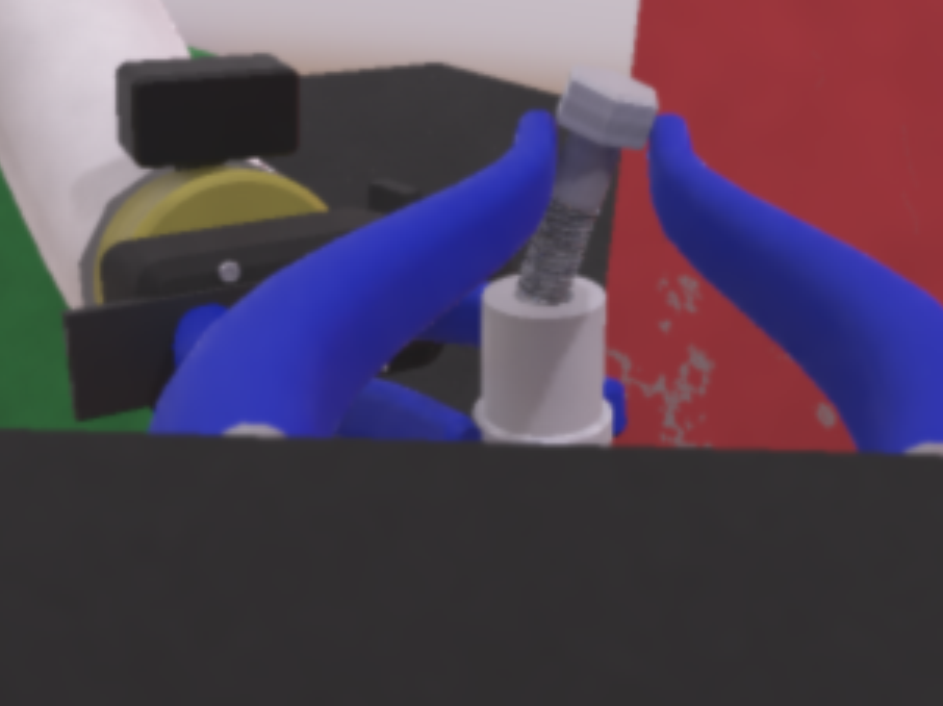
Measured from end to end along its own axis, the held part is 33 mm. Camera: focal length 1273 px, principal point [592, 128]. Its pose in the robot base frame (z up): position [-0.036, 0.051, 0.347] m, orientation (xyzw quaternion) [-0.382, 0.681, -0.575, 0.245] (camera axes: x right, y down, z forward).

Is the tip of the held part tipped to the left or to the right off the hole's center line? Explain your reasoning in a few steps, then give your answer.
Tip at [540, 292]
30 mm back along its center line: [608, 104]
If it were straight, that would be at [543, 91]
The difference has a component of 64.9 px to the right
At about 7.18 px/mm, that's 64.9 / 7.18 = 9.0 mm
Its tail end leans asin(9.0 / 30) = 17° that way, so its tip points to the left
Final answer: Left
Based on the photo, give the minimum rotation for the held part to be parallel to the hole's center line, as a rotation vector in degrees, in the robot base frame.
[-13, 12, -1]
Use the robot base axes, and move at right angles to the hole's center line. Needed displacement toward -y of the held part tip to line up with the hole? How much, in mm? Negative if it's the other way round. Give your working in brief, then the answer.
Move to the right ≈ 0.5 mm, along [-0.56, -0.82, 0.08]
Move further from the camera ≈ 12.3 mm, along [0.83, -0.56, 0.02]
y: 0.5 × -0.82 + 12.3 × -0.56 = -7.3 mm
Final answer: 7.3
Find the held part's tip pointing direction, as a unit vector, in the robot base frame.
[0.18, 0.15, -0.97]
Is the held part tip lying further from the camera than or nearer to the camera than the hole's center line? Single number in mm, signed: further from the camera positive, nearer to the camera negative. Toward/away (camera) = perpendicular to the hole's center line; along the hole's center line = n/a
-12.3
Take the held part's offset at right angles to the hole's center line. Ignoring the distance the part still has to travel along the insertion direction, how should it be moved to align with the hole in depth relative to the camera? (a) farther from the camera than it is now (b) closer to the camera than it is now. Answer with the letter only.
a
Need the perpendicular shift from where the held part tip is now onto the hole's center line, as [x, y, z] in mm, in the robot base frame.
[9.9, -7.3, 0.3]
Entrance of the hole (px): [544, 294]
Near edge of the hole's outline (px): [544, 306]
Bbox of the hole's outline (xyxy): [514, 283, 574, 306]
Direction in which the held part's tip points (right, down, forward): [-0.32, 0.91, 0.26]
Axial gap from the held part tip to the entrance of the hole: 5.1 mm
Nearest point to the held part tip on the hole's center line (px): [544, 263]
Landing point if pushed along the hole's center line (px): [540, 325]
